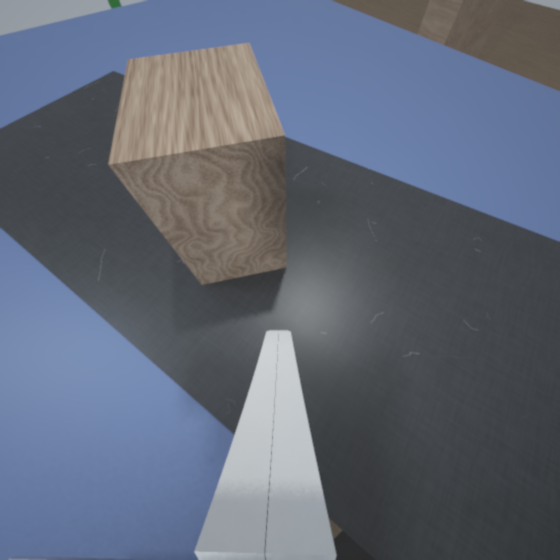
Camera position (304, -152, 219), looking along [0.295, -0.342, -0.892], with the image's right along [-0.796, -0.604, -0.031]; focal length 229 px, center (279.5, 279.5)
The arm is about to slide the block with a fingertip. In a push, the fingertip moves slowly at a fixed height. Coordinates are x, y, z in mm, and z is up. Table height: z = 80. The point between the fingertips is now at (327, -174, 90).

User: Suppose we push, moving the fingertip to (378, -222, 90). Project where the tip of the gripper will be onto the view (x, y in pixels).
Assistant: (263, 235)

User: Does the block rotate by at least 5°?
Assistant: Yes.

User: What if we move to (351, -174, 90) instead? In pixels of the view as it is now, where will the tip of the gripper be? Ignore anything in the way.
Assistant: (247, 309)

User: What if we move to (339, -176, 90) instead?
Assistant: (265, 318)
